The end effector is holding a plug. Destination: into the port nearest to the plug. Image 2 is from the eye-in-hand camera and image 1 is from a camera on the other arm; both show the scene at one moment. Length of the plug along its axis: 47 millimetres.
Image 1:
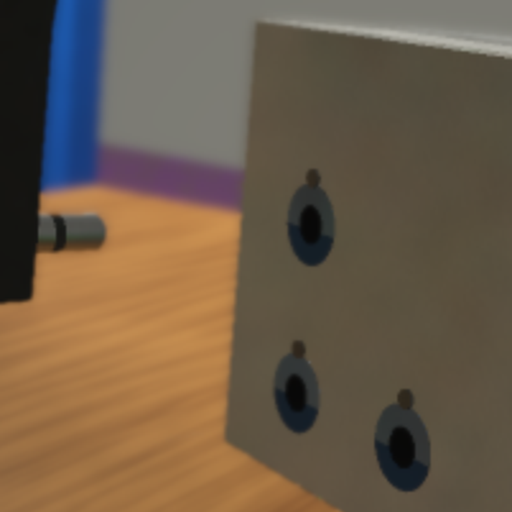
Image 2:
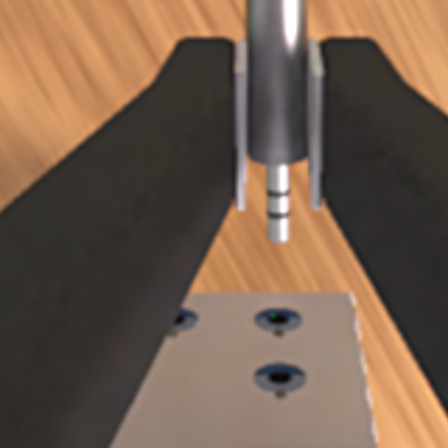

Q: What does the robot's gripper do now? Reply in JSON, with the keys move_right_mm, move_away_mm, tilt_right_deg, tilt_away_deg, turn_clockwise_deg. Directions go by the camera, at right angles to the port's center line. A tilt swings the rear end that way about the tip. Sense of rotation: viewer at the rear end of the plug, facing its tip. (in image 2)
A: {"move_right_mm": 0.3, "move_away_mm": 0.0, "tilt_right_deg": 0, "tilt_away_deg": 0, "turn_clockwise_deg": 0}
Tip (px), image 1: (101, 231)
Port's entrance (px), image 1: (310, 224)
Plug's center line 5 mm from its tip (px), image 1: (49, 233)
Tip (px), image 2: (278, 239)
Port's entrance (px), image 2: (280, 377)
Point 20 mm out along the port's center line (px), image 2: (280, 261)
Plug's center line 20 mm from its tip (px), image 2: (277, 117)
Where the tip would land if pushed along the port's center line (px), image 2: (278, 377)
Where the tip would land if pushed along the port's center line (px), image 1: (312, 225)
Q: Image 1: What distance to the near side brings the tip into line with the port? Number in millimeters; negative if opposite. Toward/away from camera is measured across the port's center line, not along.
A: -0.3
